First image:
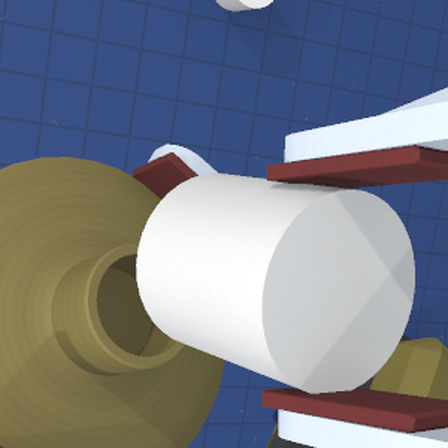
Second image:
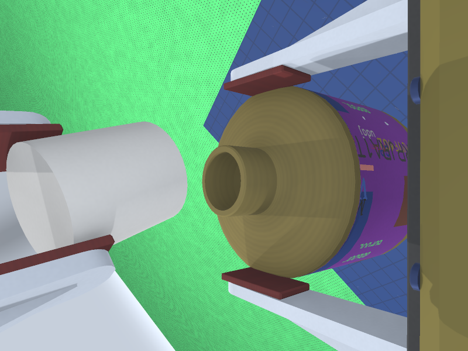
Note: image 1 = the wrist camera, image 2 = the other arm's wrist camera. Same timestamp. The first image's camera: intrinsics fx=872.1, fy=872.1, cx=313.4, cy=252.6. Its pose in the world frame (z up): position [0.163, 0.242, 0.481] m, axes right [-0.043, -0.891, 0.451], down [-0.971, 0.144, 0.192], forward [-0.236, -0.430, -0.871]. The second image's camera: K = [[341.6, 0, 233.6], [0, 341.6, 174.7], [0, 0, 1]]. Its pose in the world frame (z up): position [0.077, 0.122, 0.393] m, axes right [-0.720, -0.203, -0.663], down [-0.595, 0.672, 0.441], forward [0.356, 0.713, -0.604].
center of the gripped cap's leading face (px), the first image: (212, 260)
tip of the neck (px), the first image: (144, 304)
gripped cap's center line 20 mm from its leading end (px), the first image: (290, 280)
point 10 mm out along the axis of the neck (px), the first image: (174, 295)
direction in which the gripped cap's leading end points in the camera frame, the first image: [-0.66, -0.14, 0.74]
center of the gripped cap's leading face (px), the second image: (152, 171)
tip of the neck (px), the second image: (221, 180)
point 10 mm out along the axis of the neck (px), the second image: (195, 180)
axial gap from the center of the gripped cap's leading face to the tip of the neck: 23.0 mm
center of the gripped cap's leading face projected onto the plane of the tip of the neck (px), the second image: (216, 173)
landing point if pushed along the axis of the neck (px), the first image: (139, 285)
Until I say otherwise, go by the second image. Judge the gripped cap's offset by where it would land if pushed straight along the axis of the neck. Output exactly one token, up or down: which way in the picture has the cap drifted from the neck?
up
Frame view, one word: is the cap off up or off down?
up
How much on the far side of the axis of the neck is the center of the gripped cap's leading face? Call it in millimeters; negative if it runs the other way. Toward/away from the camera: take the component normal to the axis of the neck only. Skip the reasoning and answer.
2.7
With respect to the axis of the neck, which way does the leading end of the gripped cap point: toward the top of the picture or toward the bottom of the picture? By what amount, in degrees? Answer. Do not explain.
up, 16 degrees
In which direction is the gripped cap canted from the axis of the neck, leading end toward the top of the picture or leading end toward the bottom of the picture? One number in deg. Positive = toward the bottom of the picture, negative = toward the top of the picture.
-16
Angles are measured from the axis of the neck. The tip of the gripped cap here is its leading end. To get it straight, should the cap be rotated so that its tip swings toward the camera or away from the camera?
Toward the camera
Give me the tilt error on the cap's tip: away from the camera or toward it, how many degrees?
Away from the camera, 12°
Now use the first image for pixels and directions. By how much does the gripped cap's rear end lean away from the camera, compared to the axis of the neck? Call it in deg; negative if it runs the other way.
-6
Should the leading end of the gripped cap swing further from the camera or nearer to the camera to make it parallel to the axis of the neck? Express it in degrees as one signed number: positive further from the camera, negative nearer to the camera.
-6
